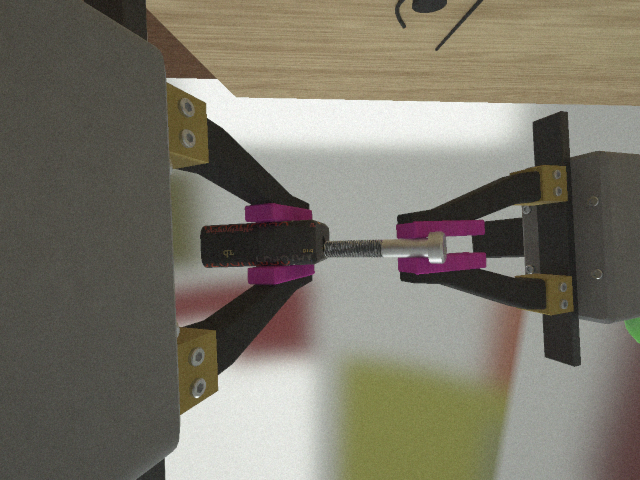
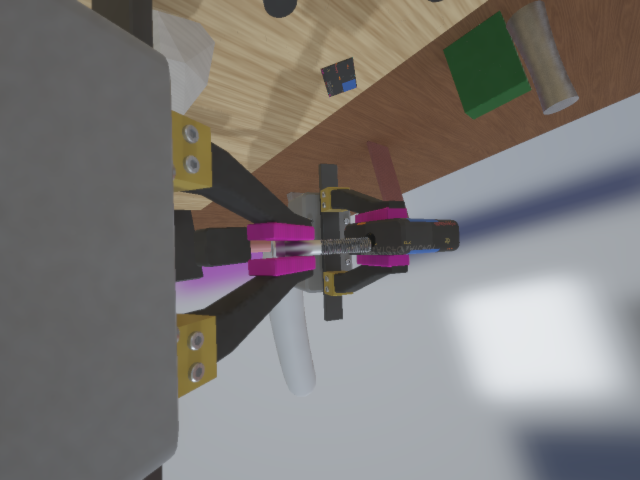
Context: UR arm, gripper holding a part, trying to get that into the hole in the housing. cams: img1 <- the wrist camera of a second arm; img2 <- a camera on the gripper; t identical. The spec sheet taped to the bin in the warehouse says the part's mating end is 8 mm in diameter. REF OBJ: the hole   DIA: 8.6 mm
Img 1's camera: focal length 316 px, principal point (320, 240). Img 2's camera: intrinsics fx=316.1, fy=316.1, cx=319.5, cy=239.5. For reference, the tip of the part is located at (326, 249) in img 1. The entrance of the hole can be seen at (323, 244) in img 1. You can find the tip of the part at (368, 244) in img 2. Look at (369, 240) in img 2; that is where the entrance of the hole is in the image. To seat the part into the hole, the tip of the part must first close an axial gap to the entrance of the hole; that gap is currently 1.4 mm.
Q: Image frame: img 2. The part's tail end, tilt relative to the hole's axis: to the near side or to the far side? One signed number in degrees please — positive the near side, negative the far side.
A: -20

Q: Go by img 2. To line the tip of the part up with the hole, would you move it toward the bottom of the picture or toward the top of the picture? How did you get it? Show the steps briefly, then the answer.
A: Tip at (368, 244), hole at (369, 240)
Gap along the axis ≈ 1.4 mm
Pushed straight in, it lands at (370, 244)
Its miss has a component of 4.2 px toward the bottom of the picture
Scale that way ≈ 1.85 px/mm
Offset = 4.2 / 1.85 = 2.3 mm
Final answer: up
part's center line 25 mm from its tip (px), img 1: (378, 248)
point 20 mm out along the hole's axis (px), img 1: (366, 242)
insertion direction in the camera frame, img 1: [-0.99, 0.04, 0.16]
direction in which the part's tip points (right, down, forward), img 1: [-0.87, 0.03, 0.49]
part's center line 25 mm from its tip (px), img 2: (324, 247)
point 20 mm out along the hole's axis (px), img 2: (341, 241)
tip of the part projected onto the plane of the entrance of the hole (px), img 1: (324, 249)
